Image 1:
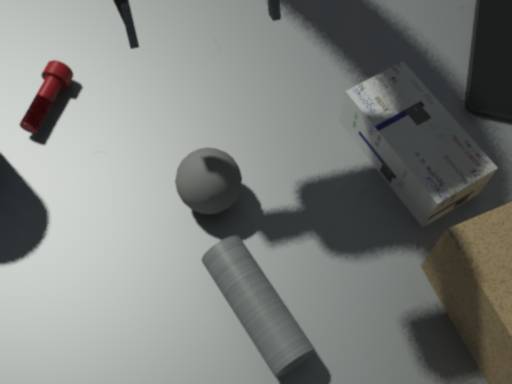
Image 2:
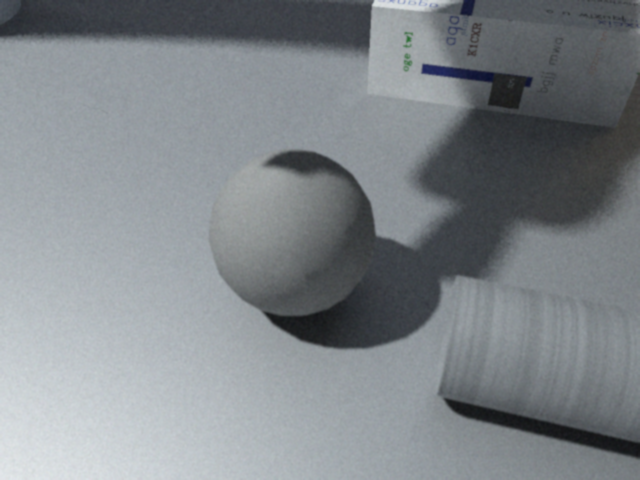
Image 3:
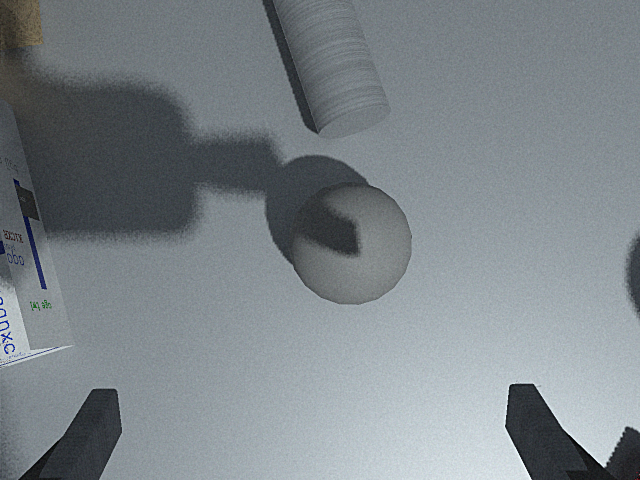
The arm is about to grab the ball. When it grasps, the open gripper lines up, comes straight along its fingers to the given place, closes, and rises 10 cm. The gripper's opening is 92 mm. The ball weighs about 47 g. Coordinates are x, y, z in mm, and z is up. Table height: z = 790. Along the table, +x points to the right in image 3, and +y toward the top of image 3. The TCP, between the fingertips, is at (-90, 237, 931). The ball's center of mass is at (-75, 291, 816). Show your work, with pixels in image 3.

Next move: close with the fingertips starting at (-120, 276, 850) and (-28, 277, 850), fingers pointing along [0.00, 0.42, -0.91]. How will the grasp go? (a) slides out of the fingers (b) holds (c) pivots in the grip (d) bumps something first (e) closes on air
Open fingertips: (236, 270) and (479, 267)
Their height above the table: 60 mm
Way in: clear.
Between the pads: nothing. They close 9 mm short of it.
Answer: e
